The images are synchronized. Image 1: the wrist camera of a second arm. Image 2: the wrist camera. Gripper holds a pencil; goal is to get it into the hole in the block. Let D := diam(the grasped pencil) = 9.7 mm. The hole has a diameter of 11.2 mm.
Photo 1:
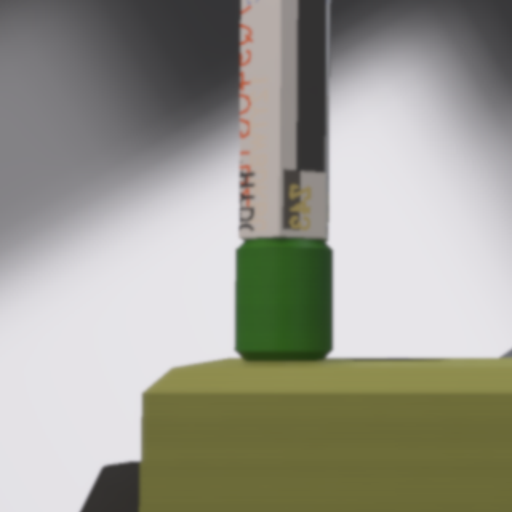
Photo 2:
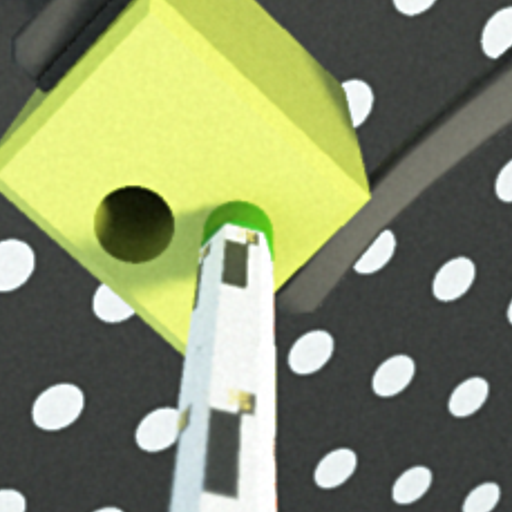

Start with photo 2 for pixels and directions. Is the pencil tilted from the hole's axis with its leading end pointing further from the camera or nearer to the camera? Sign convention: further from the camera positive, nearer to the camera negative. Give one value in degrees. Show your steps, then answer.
If it were straight, the pencil would be seen about 17° from end-on
It's seen about 17° from end-on
Its rear end leans 17 - 17 = 0°
Final answer: 0
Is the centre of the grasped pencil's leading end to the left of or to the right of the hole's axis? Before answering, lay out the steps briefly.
Leading end at (238, 232), hole at (134, 224)
Gap along the axis ≈ 0.1 mm
Pushed straight in, it lands at (238, 232)
Its miss has a component of 104.0 px to the right
Scale that way ≈ 7.29 px/mm
Offset = 104.0 / 7.29 = 14.3 mm
Final answer: Right
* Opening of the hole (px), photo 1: (397, 359)
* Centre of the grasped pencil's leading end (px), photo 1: (283, 360)
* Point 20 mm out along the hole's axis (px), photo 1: (397, 172)
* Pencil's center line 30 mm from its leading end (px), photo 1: (286, 58)
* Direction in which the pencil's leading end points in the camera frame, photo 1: [0.00, 1.00, -0.07]
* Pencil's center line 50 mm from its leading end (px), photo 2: (229, 366)
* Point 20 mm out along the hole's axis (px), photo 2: (121, 269)
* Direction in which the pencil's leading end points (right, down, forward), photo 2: [0.02, -0.33, 0.95]
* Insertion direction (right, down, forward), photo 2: [0.02, -0.33, 0.95]
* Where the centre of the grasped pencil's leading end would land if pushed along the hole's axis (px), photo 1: (283, 362)
